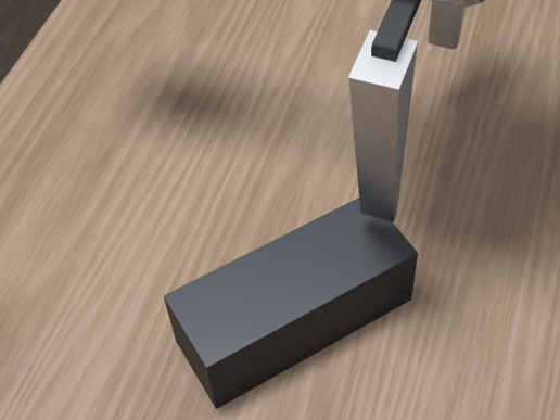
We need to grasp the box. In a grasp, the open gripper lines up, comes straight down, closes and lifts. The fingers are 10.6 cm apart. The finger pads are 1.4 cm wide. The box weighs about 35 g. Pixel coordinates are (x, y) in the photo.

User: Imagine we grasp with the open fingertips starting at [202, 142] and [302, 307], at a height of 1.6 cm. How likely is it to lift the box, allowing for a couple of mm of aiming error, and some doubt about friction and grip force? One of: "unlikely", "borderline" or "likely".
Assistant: unlikely
